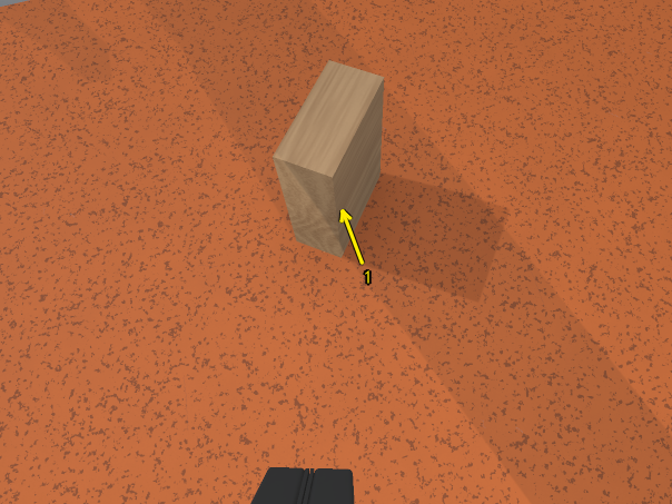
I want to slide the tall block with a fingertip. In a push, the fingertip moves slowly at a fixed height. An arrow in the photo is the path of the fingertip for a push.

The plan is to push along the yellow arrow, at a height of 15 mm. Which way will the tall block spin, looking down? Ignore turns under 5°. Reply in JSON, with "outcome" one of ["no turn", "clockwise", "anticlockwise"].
{"outcome": "clockwise"}
